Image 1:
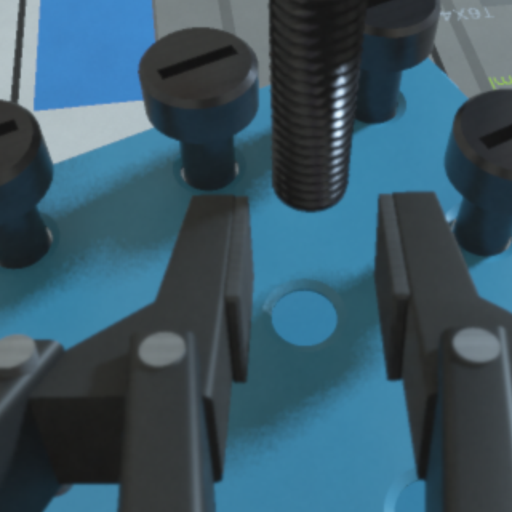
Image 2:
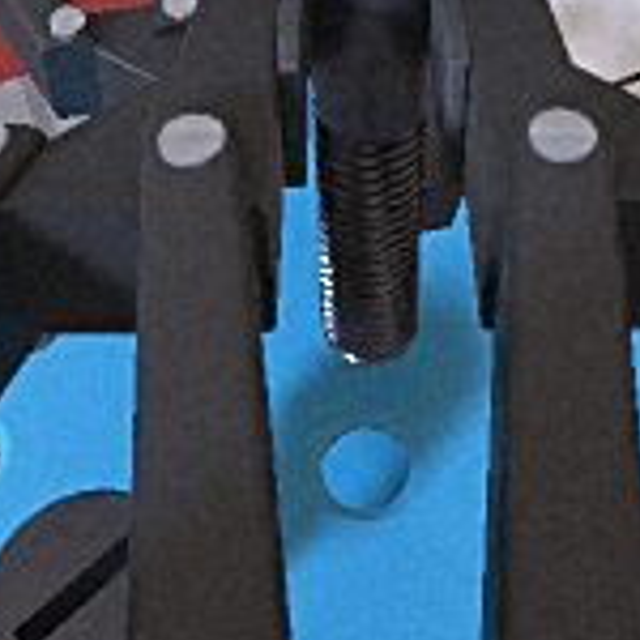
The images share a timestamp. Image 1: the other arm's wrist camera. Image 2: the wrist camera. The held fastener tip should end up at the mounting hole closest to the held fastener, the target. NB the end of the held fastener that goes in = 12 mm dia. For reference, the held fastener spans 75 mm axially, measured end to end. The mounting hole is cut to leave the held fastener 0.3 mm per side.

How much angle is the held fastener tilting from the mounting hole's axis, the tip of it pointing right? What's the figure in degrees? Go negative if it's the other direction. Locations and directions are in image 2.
0

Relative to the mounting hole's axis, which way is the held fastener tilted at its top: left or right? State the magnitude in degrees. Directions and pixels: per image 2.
0°

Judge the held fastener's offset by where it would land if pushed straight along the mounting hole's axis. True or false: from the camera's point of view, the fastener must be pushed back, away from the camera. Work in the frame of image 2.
True

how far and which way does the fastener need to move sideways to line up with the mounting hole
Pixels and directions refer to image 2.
0.6 mm left

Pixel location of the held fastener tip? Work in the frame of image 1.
[309, 184]

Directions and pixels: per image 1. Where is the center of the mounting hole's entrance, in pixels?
[304, 314]

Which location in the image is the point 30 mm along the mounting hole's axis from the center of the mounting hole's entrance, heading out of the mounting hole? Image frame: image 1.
[309, 218]

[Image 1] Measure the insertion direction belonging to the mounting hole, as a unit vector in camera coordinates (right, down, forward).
[-0.02, 0.60, 0.80]

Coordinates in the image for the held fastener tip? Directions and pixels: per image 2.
[369, 324]

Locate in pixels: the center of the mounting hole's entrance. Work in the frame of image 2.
[365, 464]

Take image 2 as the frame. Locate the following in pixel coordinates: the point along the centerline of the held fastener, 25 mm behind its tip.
[369, 188]

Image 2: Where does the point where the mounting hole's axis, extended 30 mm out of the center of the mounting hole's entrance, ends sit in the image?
[364, 341]

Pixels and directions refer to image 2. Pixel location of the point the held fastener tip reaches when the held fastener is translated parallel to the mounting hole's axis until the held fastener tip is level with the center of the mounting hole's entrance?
[370, 476]

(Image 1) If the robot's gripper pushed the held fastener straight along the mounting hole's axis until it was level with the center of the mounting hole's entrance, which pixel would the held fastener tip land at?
[303, 305]
